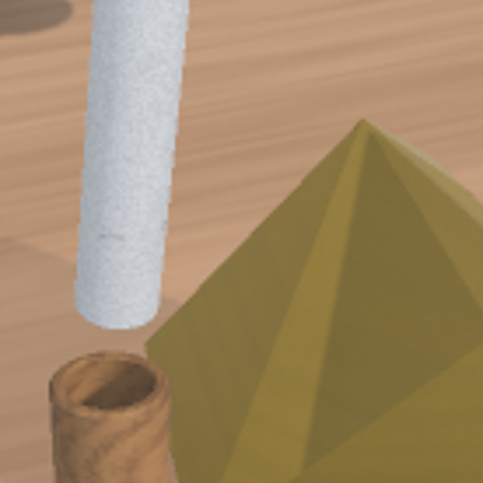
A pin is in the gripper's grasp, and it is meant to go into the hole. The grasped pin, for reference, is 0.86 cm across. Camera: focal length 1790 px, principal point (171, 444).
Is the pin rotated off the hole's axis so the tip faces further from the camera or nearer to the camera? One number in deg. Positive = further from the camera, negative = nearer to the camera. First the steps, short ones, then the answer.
Tip at (116, 307)
30 mm back along its center line: (137, 47)
If it were straight, that would be at (108, 30)
The difference has a component of 14.3 px nearer to the camera
At about 4.29 px/mm, that's 14.3 / 4.29 = 3.3 mm
Its tail end leans asin(3.3 / 30) = 6° that way, so its tip points further from the camera
Answer: 6
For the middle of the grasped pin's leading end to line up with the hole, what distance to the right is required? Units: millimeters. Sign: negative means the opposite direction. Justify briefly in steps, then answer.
Tip at (116, 307), hole at (109, 381)
Gap along the axis ≈ 8.7 mm
Pushed straight in, it lands at (118, 378)
Its miss has a component of 9.2 px to the right
Scale that way ≈ 9.48 px/mm
Offset = 9.2 / 9.48 = 1.0 mm
Answer: -1.0
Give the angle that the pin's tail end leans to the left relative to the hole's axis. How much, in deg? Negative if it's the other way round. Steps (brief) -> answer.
Tip at (116, 307)
30 mm back along its center line: (137, 47)
If it were straight, that would be at (108, 30)
The difference has a component of 28.3 px to the right
At about 10.82 px/mm, that's 28.3 / 10.82 = 2.6 mm
Its tail end leans asin(2.6 / 30) = 5° that way, so its tip points to the left
Answer: -5
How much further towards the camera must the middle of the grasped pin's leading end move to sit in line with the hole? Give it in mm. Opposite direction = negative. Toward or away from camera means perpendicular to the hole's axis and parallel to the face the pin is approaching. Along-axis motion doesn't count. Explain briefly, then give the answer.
Tip at (116, 307), hole at (109, 381)
Gap along the axis ≈ 8.7 mm
Pushed straight in, it lands at (118, 378)
Its miss has a component of 3.6 px further from the camera
Scale that way ≈ 5.23 px/mm
Offset = 3.6 / 5.23 = 0.7 mm
Answer: 0.7
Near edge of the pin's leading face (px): (116, 329)
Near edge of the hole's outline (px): (109, 407)
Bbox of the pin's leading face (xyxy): [80, 285, 152, 329]
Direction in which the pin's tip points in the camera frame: [-0.09, 0.74, 0.66]
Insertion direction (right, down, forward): [0.01, 0.81, 0.58]
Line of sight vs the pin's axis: 53 degrees
